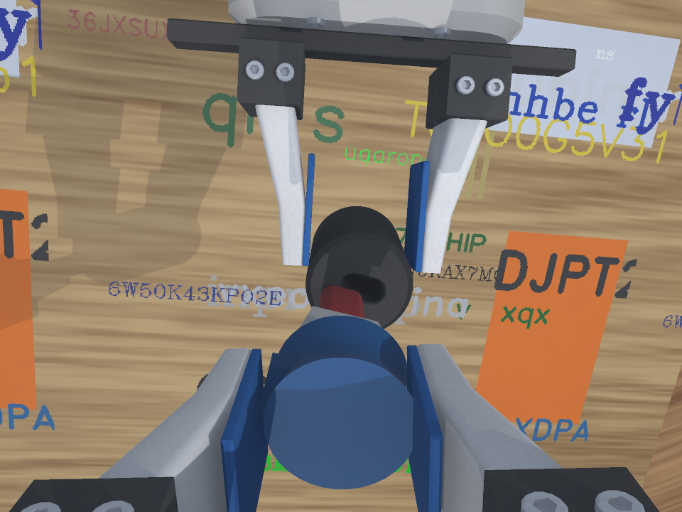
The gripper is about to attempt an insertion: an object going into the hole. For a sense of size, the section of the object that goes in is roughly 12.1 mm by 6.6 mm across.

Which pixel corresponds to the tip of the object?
(341, 298)

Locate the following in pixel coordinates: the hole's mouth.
(362, 288)

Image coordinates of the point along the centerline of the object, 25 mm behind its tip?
(341, 336)

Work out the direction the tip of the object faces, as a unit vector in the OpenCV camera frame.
[0.00, -0.30, 0.95]

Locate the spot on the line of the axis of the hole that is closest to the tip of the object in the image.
(362, 288)

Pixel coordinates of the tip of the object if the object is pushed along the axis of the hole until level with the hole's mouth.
(341, 297)

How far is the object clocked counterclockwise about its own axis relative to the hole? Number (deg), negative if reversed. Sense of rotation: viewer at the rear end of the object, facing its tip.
1

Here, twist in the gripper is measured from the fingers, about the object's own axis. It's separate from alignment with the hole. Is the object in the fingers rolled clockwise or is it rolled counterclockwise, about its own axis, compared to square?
Clockwise

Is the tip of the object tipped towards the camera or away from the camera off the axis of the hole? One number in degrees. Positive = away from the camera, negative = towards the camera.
-2

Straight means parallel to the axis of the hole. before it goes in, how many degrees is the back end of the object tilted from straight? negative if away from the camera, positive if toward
-2°

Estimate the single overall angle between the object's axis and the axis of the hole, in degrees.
2
